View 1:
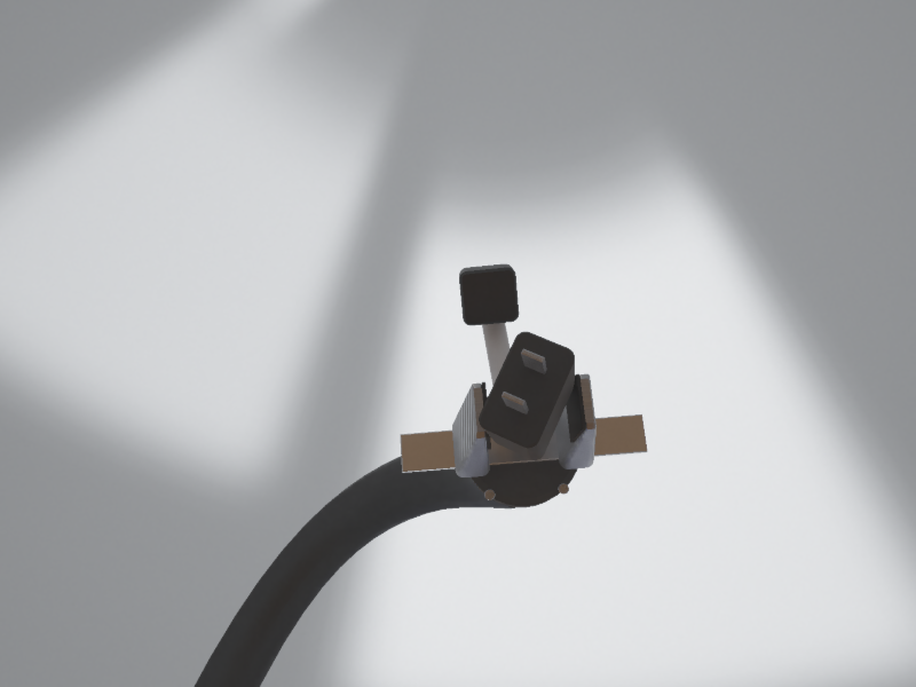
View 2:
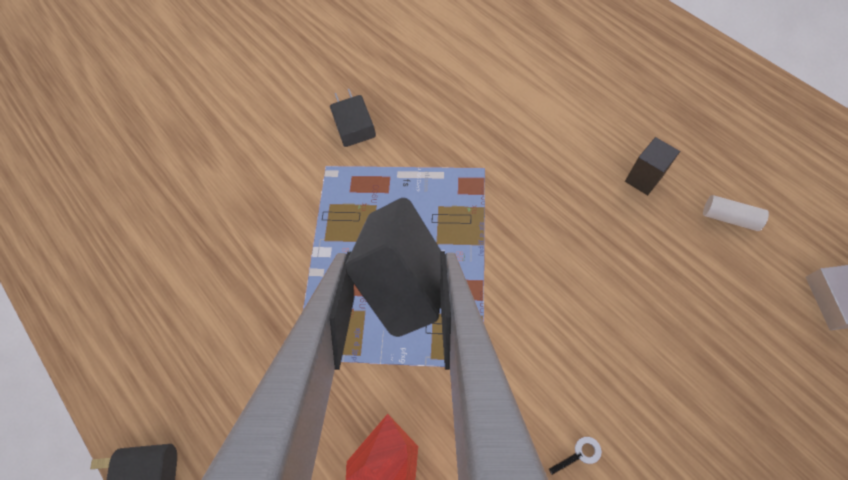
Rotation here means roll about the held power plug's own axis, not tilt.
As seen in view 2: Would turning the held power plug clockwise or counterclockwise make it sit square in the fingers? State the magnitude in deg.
29.9° clockwise
